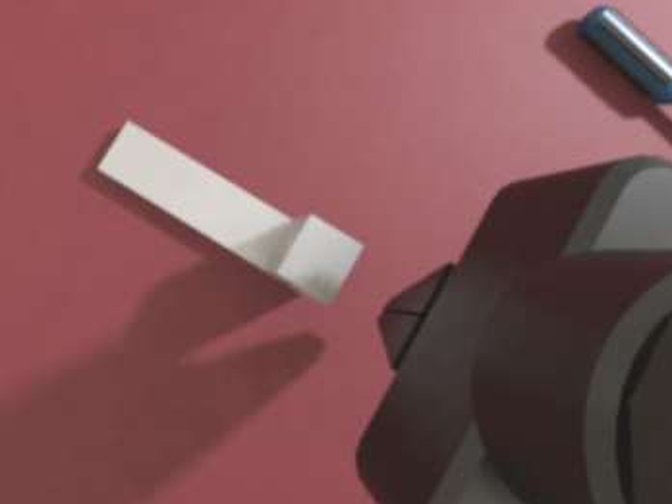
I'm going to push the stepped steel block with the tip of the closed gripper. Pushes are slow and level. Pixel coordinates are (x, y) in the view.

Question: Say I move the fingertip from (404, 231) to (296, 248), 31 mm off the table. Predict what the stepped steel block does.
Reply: It slides, and turns clockwise by about 20° (seen from above).
